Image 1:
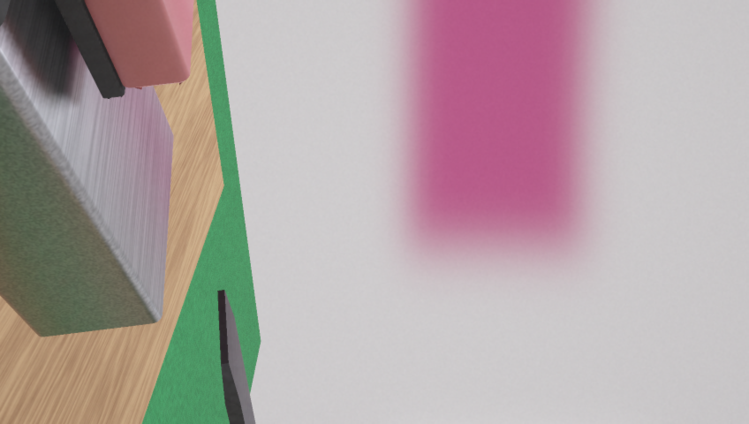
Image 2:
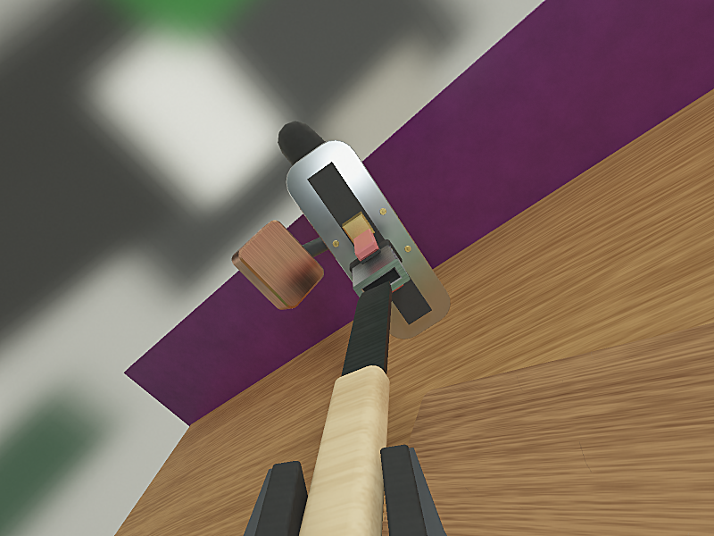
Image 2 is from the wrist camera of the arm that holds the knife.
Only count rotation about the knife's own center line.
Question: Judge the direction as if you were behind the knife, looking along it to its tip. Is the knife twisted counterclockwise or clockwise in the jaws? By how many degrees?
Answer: 21 degrees counterclockwise
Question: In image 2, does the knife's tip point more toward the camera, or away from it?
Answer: Away
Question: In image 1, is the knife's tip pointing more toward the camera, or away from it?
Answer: Toward
